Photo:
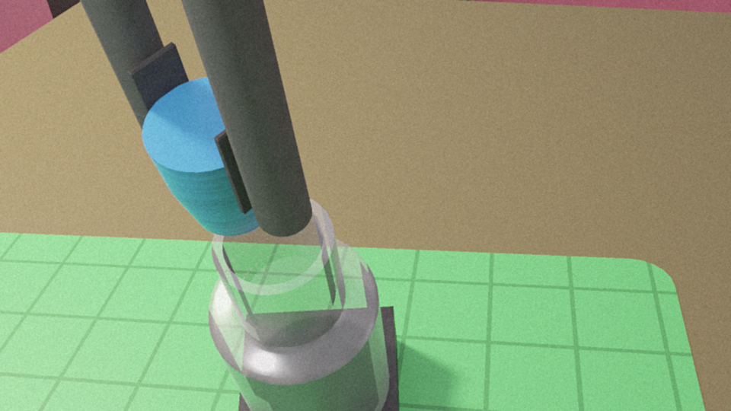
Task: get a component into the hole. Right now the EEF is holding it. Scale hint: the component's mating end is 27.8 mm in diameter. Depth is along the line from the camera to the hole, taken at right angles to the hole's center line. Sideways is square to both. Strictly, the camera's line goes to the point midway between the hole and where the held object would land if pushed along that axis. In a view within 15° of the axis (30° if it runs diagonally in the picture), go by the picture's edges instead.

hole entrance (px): [272, 240]
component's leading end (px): [235, 201]
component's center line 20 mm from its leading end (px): [217, 152]
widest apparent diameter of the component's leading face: 83 px
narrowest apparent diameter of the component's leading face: 64 px
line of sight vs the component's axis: 39 degrees
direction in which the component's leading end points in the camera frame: [0.08, 0.59, 0.81]
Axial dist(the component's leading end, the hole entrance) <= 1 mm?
no
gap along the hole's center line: 17.4 mm
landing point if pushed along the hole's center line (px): [249, 238]
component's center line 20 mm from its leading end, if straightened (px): [217, 152]
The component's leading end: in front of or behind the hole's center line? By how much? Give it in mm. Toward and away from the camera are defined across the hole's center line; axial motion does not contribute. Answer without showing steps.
3.3 mm behind
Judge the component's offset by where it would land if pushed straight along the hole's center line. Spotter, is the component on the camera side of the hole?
No
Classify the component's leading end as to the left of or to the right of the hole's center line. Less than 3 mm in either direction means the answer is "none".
left
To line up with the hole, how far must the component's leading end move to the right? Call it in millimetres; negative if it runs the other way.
6.0
